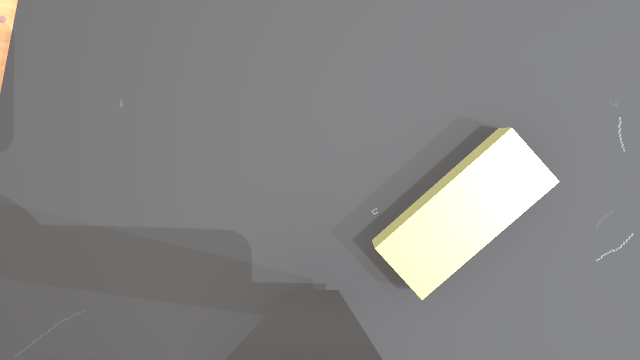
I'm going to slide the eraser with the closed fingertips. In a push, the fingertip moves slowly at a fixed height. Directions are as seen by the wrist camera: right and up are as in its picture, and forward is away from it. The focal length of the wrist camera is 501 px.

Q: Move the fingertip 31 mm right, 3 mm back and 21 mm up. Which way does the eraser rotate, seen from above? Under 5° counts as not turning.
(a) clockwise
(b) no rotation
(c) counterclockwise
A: b

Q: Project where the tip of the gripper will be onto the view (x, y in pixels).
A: (420, 236)

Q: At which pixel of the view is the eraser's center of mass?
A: (461, 212)
